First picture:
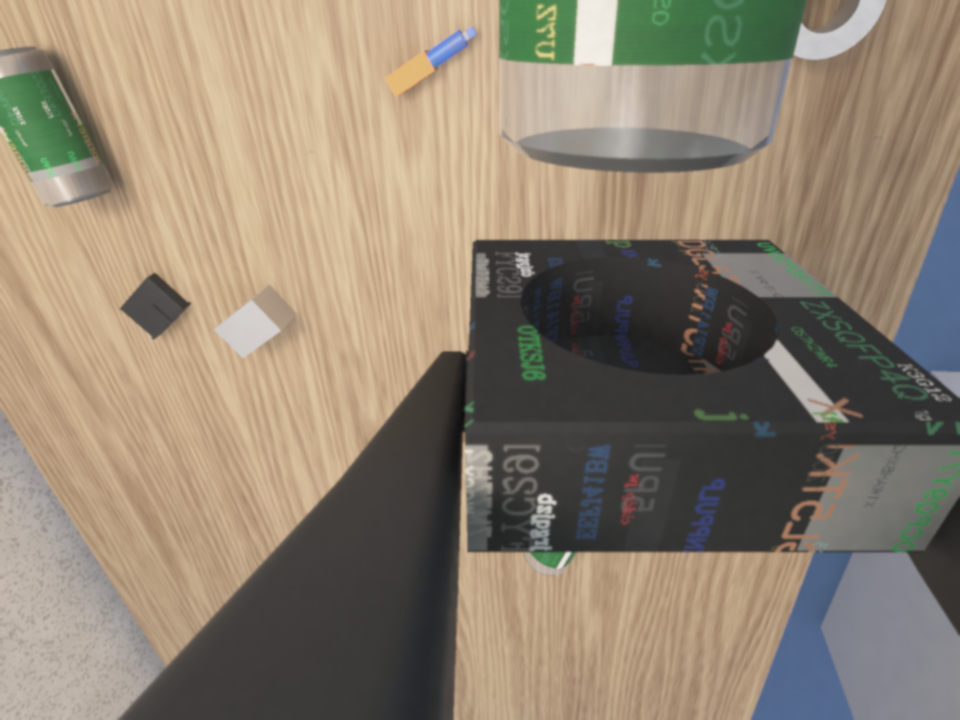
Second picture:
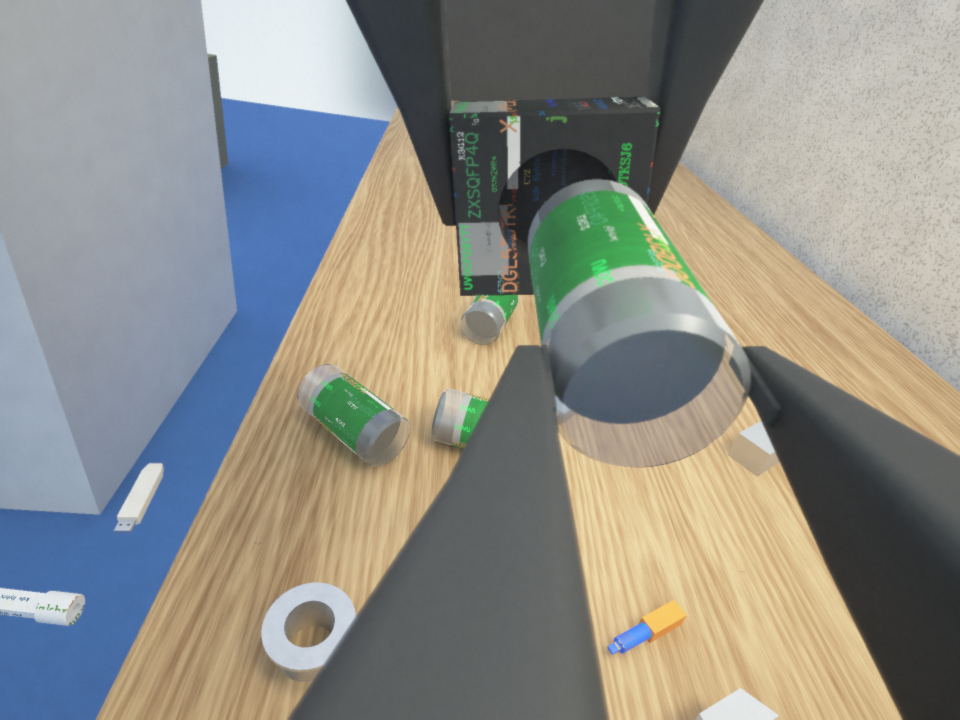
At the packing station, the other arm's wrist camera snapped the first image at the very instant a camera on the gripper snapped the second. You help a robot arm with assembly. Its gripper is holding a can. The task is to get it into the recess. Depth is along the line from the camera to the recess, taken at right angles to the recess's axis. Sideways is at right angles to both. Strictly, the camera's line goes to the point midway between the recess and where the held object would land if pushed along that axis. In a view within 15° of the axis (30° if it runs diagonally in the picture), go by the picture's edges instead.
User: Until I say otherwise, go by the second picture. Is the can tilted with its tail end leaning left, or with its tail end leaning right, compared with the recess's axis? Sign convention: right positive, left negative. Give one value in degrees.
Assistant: 0.2
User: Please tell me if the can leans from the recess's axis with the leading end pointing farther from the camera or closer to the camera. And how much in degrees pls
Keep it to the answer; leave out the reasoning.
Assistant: closer, 1.7°
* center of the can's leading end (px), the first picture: (628, 146)
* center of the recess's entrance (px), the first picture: (643, 304)
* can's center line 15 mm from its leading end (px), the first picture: (642, 22)
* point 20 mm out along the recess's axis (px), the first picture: (664, 183)
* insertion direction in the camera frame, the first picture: [0.00, 0.85, 0.53]
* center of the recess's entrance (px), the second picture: (559, 212)
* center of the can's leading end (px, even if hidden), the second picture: (589, 239)
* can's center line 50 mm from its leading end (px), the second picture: (623, 331)
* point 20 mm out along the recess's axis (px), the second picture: (565, 234)
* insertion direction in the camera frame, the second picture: [0.02, -0.54, 0.84]
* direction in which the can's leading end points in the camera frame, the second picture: [0.01, -0.56, 0.83]
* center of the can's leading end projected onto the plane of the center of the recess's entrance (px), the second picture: (578, 210)
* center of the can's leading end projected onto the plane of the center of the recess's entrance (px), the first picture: (606, 306)
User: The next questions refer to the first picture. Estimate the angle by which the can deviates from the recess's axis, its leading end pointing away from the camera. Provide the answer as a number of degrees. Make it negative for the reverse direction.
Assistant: -1.2
